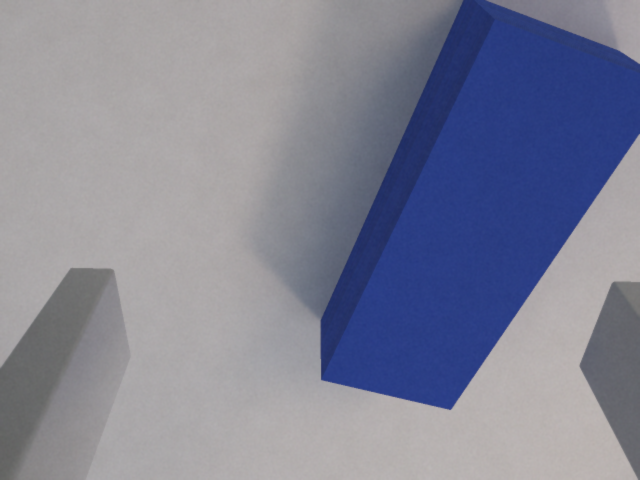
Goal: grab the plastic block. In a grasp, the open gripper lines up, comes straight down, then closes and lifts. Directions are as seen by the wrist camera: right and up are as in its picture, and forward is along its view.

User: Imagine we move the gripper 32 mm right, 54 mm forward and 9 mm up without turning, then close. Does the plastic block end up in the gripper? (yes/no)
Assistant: no

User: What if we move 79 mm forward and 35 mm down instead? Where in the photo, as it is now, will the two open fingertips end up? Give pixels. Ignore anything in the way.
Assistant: [211, 398] and [472, 403]

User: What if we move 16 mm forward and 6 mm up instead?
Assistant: [150, 272] and [556, 282]
